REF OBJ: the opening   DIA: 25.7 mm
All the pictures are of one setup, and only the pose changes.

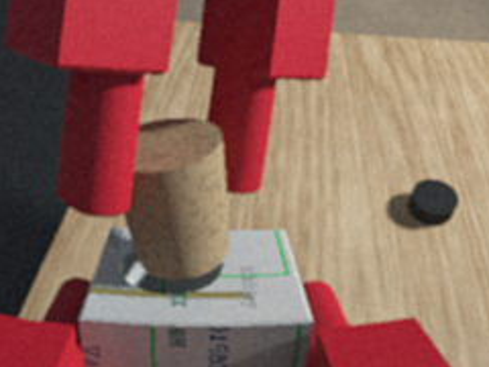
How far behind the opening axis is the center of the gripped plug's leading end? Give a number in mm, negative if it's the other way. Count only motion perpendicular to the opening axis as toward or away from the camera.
0.3
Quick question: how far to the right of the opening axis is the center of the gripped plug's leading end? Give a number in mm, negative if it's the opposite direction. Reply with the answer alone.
3.1
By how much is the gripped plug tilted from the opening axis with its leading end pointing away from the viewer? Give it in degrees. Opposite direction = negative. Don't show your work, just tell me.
7
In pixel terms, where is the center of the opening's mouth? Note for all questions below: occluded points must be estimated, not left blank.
(171, 266)
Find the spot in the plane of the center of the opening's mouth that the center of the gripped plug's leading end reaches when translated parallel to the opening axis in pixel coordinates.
(183, 265)

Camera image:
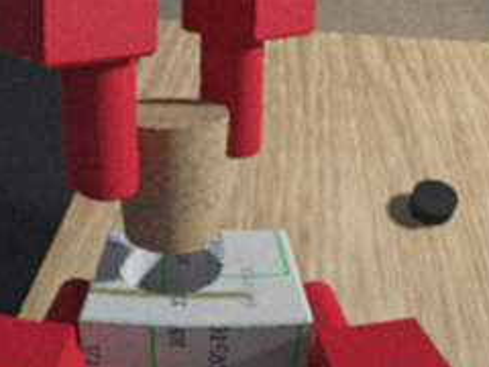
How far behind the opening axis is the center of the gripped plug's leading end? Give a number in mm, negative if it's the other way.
0.0
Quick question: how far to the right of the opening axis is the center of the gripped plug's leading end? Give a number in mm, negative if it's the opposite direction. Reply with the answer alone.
0.0
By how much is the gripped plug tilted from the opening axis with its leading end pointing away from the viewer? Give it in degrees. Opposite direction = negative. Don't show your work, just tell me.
0
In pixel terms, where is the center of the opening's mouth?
(171, 266)
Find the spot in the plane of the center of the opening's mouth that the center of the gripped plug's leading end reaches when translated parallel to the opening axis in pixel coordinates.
(171, 266)

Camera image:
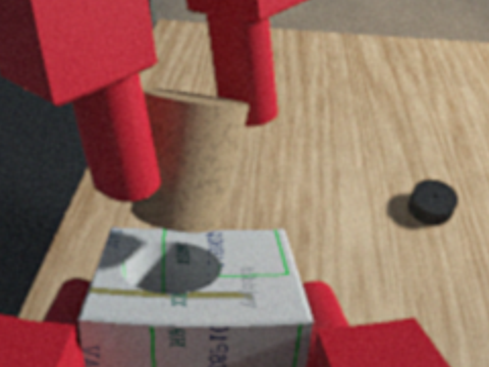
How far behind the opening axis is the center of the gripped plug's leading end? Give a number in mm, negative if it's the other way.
4.5
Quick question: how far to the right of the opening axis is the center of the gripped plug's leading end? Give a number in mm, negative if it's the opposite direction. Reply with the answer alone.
1.2
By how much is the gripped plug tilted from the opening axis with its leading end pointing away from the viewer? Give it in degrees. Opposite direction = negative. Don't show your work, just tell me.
-9
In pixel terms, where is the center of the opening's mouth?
(171, 266)
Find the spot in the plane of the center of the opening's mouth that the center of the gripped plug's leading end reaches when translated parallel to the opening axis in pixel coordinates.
(175, 257)
